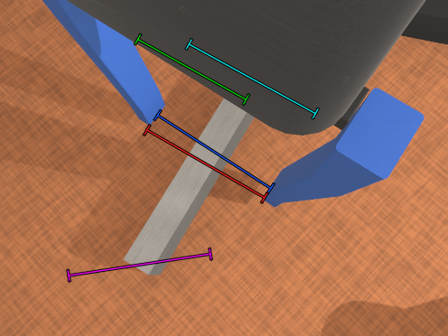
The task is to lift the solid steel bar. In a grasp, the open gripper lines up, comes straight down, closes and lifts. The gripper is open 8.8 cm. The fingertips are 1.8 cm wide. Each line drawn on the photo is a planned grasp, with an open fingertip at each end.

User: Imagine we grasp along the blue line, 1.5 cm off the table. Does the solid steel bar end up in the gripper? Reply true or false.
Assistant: true
